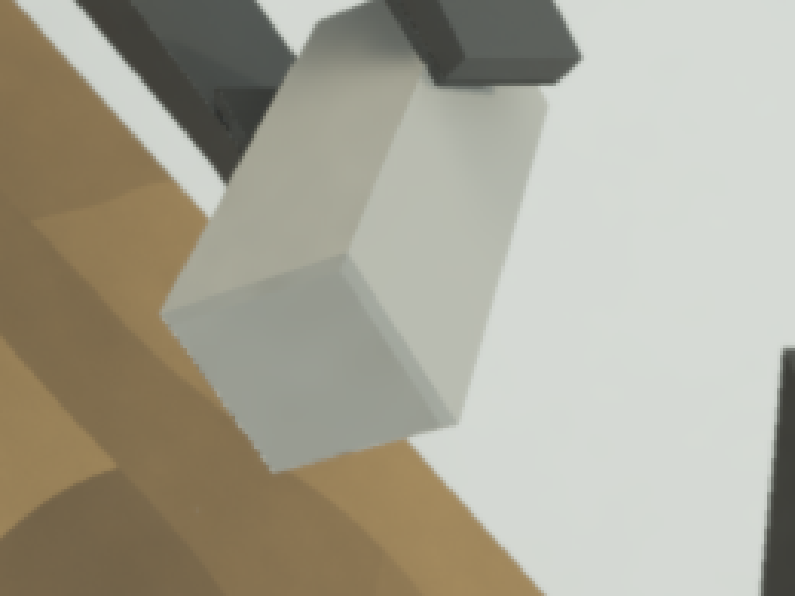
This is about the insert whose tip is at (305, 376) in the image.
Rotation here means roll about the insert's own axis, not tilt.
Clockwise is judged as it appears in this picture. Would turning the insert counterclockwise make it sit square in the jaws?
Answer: Yes
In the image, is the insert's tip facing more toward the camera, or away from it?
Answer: Toward
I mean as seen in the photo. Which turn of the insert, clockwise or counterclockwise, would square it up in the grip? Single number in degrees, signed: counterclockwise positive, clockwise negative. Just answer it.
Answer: 24
